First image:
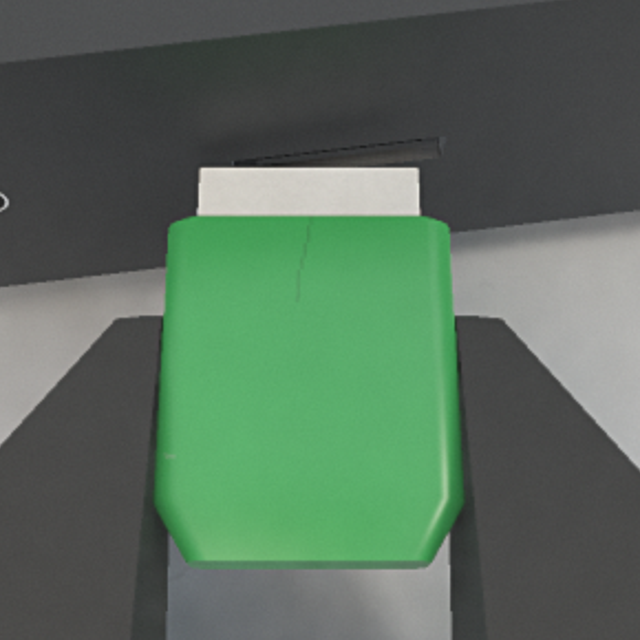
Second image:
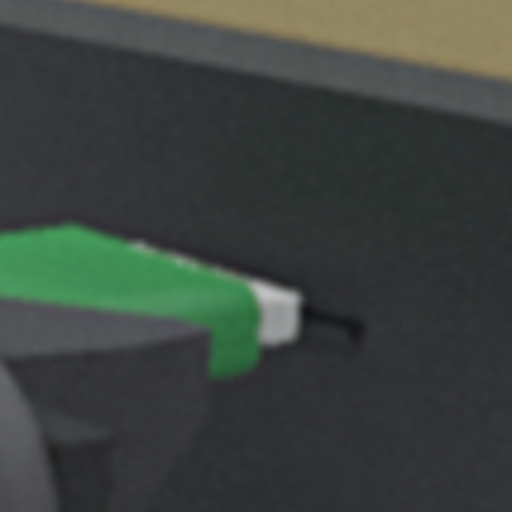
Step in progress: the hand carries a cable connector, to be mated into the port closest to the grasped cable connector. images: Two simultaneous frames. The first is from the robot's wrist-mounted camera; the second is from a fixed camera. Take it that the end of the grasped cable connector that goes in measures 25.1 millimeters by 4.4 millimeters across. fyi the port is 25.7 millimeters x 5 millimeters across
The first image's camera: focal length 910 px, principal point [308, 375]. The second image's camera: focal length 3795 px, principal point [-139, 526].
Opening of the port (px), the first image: [339, 159]
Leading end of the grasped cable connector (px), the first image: [308, 176]
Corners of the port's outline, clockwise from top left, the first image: [232, 161], [447, 135], [441, 157], [236, 181]
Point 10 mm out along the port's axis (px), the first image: [351, 234]
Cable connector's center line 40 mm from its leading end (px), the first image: [308, 516]
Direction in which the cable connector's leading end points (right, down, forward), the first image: [0.00, -0.95, 0.33]
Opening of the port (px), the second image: [265, 319]
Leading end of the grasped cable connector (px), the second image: [213, 290]
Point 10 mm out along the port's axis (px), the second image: [201, 337]
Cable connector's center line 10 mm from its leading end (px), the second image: [140, 300]
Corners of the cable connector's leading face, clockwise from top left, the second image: [134, 244], [300, 296], [296, 338], [131, 284]
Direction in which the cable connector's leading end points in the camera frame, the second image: [0.79, -0.14, 0.59]
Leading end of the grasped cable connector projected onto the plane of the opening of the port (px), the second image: [235, 284]
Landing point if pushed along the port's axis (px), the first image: [305, 150]

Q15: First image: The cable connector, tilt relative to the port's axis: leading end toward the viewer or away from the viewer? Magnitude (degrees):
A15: Away, 3°

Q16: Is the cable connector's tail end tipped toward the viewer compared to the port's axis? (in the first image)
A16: Yes

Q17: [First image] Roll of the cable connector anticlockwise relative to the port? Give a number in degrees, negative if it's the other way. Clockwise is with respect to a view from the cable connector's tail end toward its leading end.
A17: -1

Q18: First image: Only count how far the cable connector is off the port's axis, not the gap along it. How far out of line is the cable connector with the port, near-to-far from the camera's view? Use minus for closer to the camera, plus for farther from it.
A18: -3.3 mm

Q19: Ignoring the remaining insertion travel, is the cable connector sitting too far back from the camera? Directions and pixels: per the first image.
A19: No.

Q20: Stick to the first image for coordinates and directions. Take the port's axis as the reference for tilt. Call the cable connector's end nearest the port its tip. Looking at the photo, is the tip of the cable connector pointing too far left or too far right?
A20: It's pointing too far right.

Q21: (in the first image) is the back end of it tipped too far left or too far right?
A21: left
